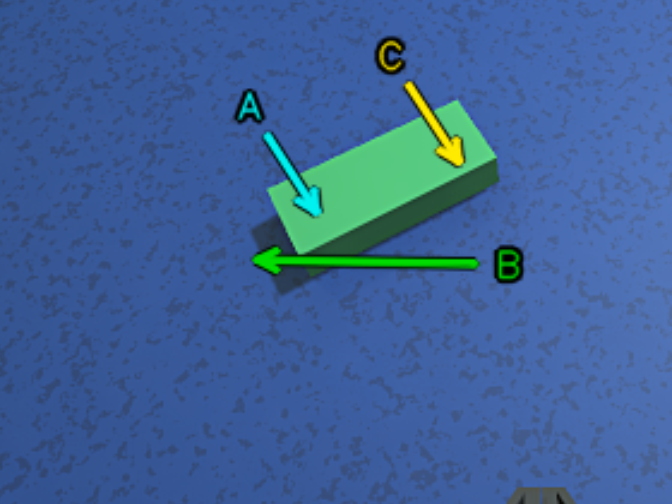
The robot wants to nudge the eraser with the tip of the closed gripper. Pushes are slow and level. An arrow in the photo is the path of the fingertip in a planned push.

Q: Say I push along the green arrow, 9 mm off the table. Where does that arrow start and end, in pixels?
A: From (474, 263) to (257, 259)

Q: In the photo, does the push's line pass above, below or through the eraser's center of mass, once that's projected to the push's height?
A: Below it

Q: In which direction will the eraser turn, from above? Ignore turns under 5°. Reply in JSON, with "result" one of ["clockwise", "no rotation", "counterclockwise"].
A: {"result": "clockwise"}
